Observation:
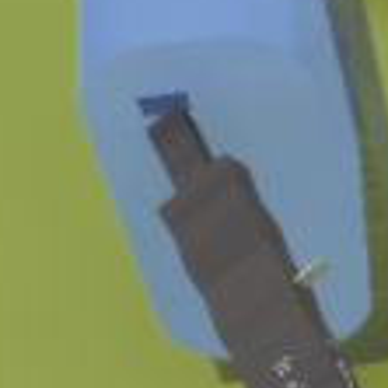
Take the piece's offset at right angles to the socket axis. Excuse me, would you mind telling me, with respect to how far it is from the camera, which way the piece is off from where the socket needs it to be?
Too far from the camera
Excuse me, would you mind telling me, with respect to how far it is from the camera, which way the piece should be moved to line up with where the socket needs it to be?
Nearer the camera
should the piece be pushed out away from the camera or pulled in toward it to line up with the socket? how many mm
pulled in toward the camera, 1 mm
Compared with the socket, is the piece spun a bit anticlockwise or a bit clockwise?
anticlockwise
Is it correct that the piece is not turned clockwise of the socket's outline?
Yes
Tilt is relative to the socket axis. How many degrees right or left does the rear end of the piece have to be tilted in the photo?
19° left.
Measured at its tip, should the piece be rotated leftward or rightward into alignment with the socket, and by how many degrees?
Rightward, 19°
